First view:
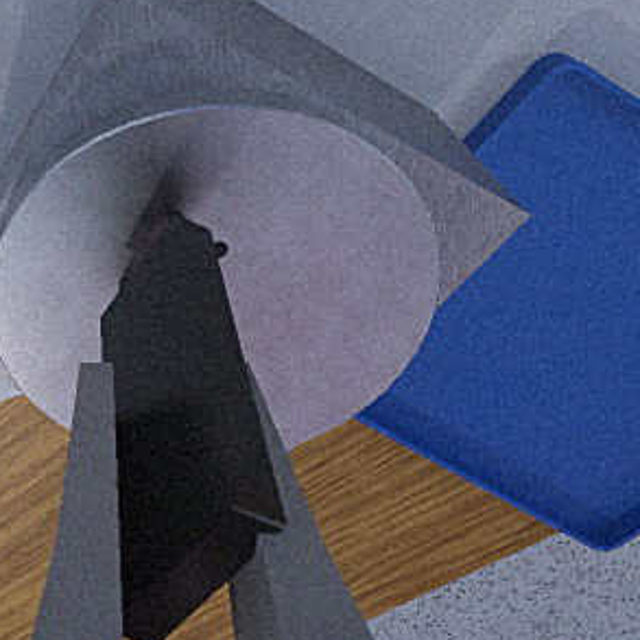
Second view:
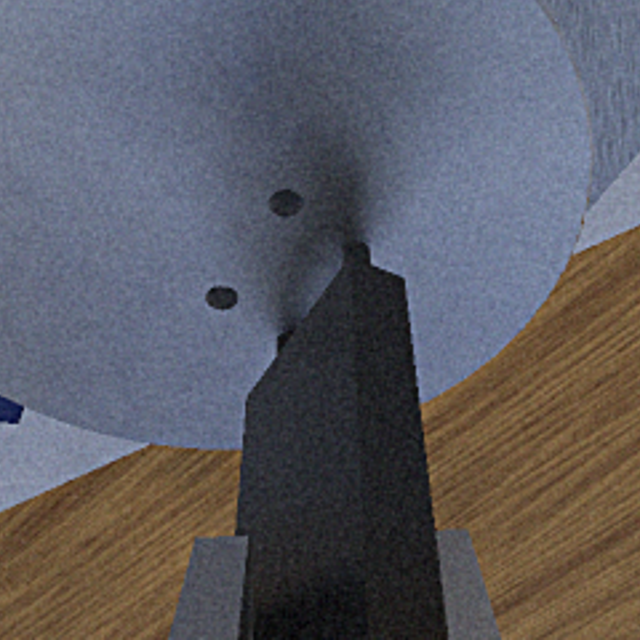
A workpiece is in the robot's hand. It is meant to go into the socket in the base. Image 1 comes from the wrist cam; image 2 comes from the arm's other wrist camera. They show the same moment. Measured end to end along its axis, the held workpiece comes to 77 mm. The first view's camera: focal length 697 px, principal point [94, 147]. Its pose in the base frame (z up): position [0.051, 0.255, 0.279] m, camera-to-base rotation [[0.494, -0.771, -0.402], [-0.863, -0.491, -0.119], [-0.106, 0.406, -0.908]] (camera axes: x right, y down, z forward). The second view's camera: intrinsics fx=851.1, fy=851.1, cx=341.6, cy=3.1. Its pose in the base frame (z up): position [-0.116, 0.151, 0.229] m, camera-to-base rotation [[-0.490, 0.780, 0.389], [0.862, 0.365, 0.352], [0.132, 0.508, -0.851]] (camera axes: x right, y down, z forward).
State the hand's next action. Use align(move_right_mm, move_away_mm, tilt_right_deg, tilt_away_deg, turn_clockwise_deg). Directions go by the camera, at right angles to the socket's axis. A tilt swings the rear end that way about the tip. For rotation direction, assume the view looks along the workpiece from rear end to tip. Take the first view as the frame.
align(8.5, 10.7, 0, 0, 0)

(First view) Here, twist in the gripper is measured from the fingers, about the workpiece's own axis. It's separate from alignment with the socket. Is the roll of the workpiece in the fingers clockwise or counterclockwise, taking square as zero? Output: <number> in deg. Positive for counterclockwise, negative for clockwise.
-29.3

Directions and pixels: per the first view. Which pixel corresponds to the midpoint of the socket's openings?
[192, 281]

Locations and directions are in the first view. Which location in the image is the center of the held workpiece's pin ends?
[150, 251]

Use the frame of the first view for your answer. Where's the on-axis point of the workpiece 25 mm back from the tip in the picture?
[159, 325]

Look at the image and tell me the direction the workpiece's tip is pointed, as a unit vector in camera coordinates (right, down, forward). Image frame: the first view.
[0.00, -0.46, 0.89]

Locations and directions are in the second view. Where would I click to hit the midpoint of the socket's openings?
[253, 252]

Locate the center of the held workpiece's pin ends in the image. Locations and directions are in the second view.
[321, 294]

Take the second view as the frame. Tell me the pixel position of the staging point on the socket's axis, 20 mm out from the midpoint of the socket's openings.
[242, 362]

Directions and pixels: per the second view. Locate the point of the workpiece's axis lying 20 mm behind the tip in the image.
[322, 407]

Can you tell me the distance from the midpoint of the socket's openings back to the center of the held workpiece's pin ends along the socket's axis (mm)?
0

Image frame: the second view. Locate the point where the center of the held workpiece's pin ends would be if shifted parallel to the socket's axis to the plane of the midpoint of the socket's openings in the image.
[321, 294]

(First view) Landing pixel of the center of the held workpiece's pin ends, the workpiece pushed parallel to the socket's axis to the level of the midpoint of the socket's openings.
[150, 251]

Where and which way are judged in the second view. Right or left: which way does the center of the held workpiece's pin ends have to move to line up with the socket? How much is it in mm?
11 mm left

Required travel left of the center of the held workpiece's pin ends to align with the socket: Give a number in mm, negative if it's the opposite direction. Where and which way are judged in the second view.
+11
